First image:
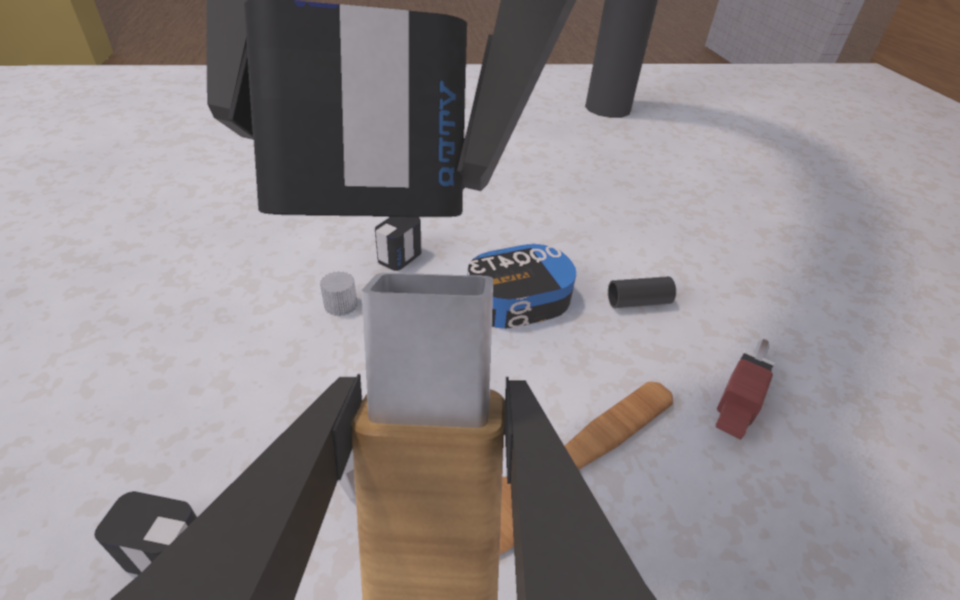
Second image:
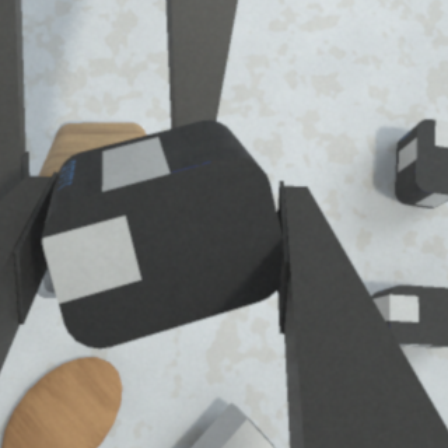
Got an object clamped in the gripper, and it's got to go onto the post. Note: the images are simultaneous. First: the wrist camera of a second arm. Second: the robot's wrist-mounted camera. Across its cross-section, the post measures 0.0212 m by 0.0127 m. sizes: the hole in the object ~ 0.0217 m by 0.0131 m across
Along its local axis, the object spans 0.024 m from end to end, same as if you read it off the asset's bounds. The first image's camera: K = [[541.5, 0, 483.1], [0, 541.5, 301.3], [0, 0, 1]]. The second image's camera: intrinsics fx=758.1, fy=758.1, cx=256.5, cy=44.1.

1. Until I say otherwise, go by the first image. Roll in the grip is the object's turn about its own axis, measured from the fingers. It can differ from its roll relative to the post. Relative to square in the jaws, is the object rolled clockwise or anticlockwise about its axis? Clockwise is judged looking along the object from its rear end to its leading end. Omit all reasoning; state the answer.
anticlockwise

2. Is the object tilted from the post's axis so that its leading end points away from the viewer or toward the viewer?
toward

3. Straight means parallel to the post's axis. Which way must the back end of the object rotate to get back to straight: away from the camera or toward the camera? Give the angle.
Toward the camera, 4°

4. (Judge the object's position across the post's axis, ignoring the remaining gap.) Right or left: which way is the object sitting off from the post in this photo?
left

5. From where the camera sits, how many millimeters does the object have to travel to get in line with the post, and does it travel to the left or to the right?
10 mm, to the right

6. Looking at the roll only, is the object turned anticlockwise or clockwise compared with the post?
anticlockwise

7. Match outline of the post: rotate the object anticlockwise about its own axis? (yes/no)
no

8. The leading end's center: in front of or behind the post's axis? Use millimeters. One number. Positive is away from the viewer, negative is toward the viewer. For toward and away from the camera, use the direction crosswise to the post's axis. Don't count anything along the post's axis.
-11

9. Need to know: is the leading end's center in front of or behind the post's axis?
in front

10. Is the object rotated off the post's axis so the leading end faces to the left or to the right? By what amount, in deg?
1° left
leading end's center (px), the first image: (364, 210)
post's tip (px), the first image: (430, 284)
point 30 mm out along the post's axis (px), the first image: (428, 96)
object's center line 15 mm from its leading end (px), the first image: (362, 97)
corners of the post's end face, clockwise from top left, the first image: (377, 272), (493, 276), (490, 297), (358, 292)
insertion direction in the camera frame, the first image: [-0.02, 0.95, 0.32]
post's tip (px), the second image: (103, 256)
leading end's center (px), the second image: (155, 194)
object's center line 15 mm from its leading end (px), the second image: (163, 227)
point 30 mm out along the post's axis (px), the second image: (104, 325)
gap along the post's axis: 14 mm
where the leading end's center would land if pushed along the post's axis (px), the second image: (149, 176)
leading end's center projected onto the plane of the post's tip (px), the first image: (369, 306)

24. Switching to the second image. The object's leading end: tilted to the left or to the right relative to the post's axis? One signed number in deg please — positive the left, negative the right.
-1
